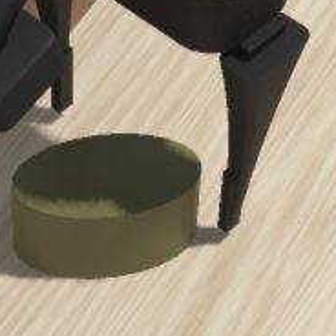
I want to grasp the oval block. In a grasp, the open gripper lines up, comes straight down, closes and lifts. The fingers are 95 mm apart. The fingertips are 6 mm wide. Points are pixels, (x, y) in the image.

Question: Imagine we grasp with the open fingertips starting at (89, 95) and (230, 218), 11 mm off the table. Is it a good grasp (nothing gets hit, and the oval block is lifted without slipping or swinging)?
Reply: No.
